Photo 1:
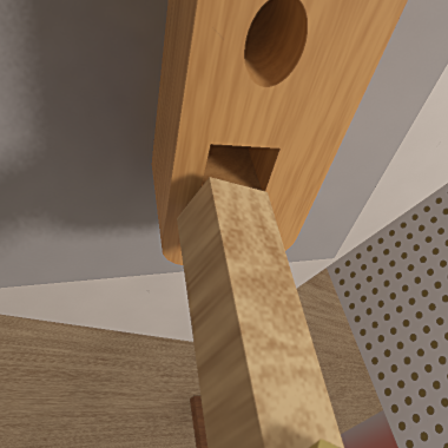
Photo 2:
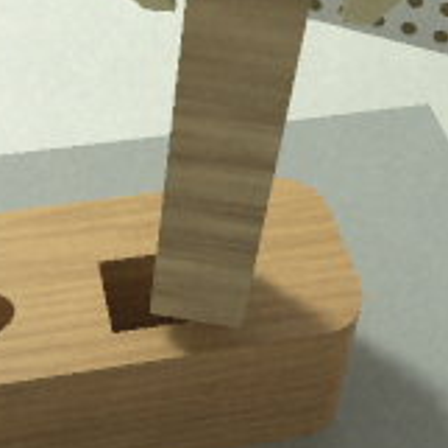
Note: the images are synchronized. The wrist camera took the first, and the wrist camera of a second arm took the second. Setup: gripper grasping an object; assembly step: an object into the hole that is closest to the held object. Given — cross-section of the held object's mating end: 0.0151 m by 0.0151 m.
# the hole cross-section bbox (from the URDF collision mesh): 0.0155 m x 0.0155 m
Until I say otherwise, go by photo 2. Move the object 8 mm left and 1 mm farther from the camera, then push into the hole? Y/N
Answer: No. Tilt the object's tail end 3.5 degrees left, pivoting on its tip. Roll it 19.0 degrees counterclockwise, as seen from its tail end. Then make that move, and guide it straight in.
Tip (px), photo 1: [222, 204]
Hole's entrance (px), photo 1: [239, 172]
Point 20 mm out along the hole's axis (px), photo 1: [260, 240]
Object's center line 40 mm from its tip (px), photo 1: [259, 374]
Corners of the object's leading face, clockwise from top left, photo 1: [209, 175], [267, 191], [234, 227], [176, 217]
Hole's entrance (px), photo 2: [150, 290]
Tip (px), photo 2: [200, 286]
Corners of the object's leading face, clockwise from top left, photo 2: [162, 246], [248, 260], [241, 329], [149, 315]
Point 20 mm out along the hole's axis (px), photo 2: [151, 207]
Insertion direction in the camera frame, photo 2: [-0.03, 0.70, 0.71]
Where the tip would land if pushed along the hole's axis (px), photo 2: [199, 296]
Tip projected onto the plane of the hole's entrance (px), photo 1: [220, 196]
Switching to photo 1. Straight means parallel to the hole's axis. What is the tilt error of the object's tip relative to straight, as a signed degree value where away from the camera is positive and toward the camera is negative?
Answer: -3.3°
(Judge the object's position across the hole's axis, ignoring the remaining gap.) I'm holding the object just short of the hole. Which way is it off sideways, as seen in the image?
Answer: Left.
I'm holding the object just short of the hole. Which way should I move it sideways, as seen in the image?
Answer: Right.
